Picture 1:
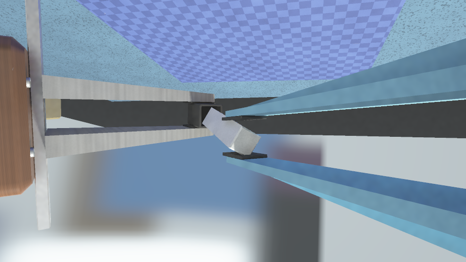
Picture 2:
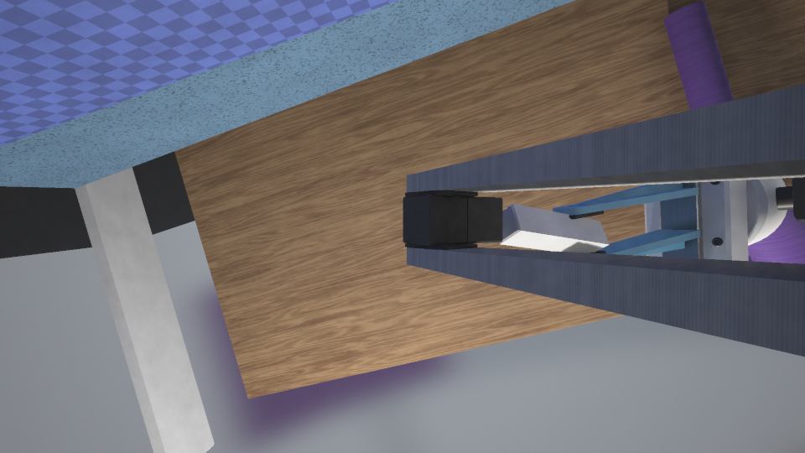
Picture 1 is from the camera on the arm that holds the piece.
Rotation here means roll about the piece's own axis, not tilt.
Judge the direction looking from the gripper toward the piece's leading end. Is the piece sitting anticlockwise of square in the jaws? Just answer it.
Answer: no
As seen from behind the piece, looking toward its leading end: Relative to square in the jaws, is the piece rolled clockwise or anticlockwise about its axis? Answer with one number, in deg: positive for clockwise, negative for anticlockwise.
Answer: +29
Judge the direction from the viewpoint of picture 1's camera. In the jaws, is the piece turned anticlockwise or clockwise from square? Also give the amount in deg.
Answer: 29° clockwise
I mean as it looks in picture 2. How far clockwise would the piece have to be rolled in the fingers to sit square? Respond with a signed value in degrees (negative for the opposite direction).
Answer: +29
